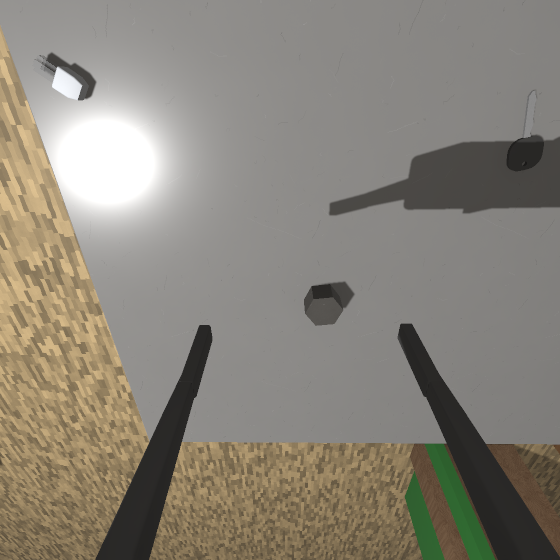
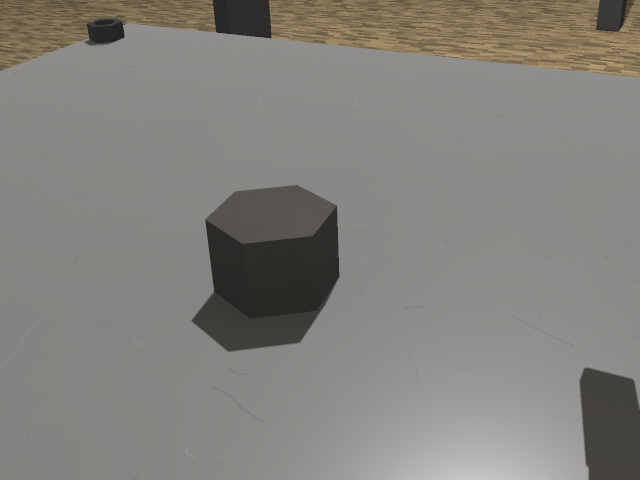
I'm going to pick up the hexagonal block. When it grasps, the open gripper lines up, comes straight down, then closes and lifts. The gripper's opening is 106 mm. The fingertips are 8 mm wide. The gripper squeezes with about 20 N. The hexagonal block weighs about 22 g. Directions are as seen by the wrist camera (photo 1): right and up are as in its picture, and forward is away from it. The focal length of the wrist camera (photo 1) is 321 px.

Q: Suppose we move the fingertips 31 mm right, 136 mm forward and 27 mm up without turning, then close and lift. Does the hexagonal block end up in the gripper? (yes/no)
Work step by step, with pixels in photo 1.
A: Open fingertips: [271, 283] and [378, 282]
Their height above the table: 14 mm
Way in: clear.
Between the pads: nothing. They close 6 mm to the side of it.
Answer: no

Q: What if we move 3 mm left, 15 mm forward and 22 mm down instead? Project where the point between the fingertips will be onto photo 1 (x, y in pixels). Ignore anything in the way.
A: [297, 364]

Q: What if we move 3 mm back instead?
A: [305, 332]

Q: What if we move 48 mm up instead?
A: [304, 247]

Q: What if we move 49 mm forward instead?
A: [299, 320]
